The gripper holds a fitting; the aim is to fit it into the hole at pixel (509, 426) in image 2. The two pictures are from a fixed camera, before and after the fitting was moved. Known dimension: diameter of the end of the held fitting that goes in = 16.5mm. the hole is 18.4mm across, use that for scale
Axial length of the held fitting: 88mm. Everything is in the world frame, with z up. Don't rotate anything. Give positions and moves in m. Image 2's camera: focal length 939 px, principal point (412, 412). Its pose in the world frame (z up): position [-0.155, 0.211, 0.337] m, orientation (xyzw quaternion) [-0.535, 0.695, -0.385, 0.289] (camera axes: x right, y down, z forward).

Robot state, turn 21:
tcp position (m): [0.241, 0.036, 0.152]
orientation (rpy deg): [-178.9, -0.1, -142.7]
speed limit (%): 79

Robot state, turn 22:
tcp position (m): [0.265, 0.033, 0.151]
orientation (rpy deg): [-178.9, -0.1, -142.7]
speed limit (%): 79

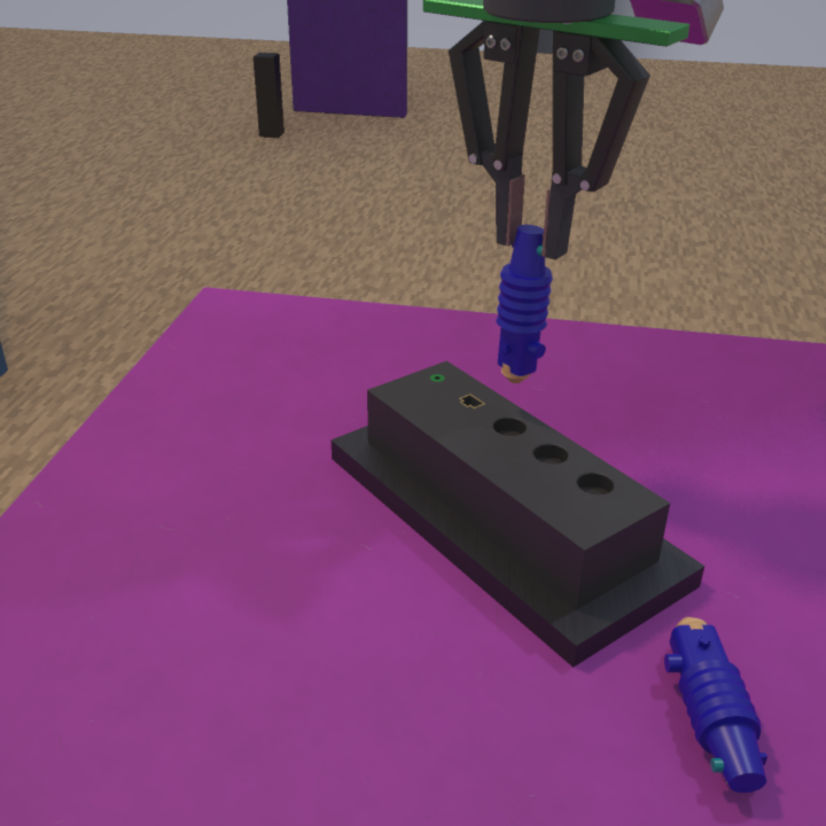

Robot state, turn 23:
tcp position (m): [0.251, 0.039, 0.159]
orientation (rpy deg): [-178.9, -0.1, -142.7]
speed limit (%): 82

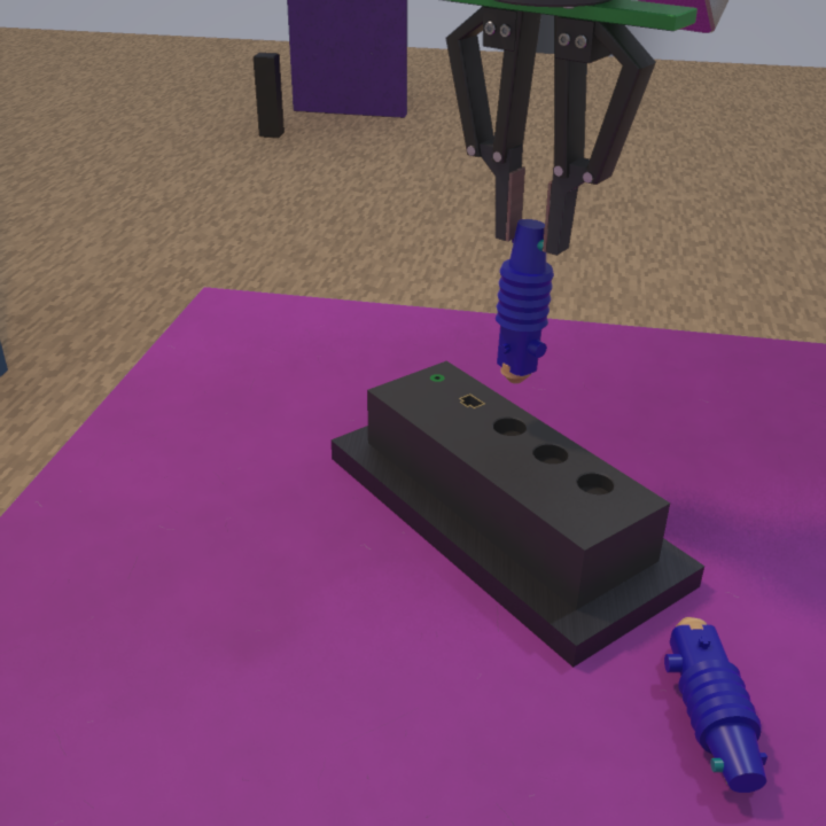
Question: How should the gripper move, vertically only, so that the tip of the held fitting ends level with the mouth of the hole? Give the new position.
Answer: [0.251, 0.039, 0.131]
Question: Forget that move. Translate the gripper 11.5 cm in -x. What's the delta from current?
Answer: [-0.115, 0.000, 0.000]
